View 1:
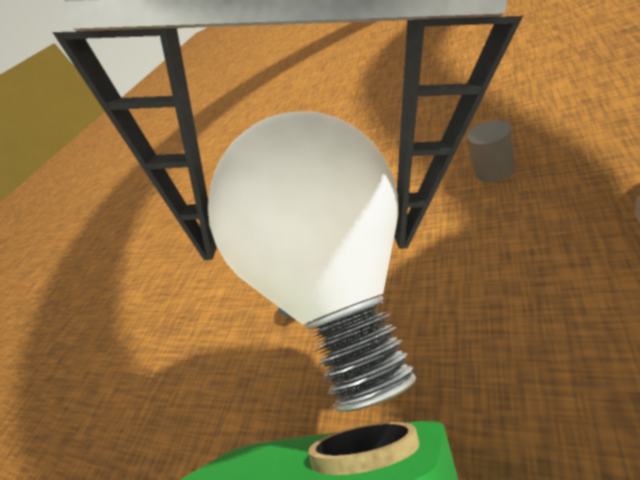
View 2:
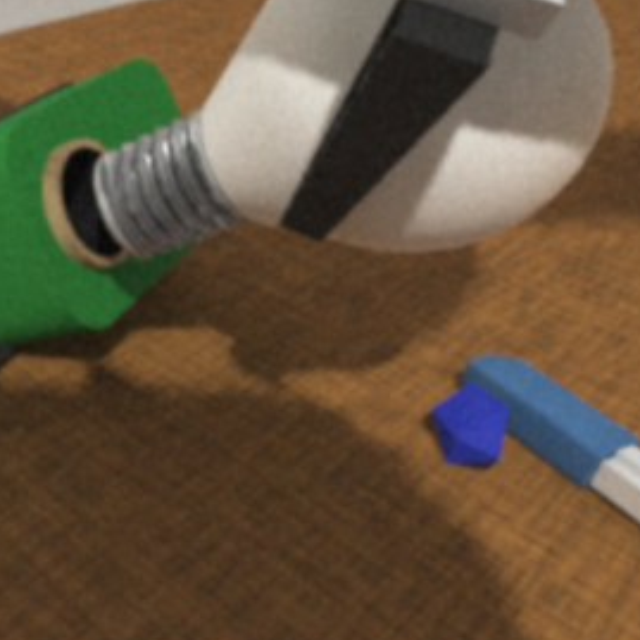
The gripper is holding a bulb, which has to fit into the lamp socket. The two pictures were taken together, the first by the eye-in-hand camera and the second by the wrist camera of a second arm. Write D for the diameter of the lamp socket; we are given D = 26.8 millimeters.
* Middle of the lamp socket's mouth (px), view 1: (361, 438)
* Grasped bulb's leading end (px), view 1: (375, 394)
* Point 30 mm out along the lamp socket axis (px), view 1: (338, 331)
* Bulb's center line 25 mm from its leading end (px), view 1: (344, 312)
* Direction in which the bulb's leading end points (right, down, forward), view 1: [0.35, 0.91, -0.22]
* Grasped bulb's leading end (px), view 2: (125, 207)
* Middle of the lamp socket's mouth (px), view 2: (97, 201)
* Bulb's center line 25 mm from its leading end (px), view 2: (229, 163)
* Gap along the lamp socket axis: 10.5 mm
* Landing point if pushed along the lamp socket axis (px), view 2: (87, 218)
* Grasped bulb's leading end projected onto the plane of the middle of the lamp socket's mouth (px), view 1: (384, 433)

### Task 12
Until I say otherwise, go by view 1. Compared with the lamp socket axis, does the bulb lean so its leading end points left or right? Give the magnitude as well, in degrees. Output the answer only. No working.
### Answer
9° right

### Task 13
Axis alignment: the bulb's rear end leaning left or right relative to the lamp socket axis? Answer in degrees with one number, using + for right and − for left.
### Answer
-9

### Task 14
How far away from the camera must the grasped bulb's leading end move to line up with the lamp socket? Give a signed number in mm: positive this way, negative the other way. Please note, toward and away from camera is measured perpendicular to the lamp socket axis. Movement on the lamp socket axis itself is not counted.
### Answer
0.2

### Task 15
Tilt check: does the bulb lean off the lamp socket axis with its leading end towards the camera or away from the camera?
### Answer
Away
